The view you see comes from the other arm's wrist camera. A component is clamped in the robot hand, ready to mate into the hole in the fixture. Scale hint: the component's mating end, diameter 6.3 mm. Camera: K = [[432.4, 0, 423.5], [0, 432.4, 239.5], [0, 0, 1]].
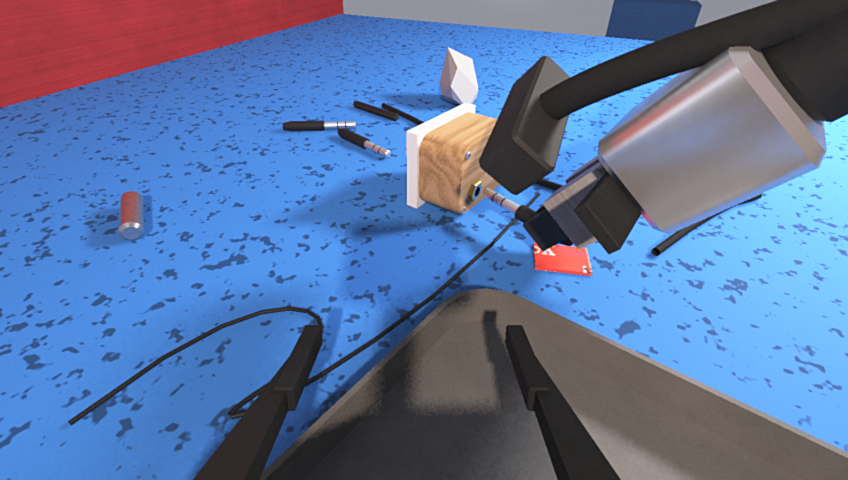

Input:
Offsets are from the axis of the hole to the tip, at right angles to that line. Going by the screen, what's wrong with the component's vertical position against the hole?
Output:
It's high
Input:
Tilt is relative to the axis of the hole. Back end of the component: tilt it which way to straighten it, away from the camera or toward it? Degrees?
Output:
Away from the camera, 13.8°
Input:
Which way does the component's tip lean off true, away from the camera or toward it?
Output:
Away
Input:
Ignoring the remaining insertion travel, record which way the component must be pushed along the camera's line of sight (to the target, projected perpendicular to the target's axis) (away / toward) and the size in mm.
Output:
Away, 4 mm
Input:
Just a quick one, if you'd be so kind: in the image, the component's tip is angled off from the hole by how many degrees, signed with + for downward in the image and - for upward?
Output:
-8.7°
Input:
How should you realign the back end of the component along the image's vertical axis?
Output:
Tilt it up
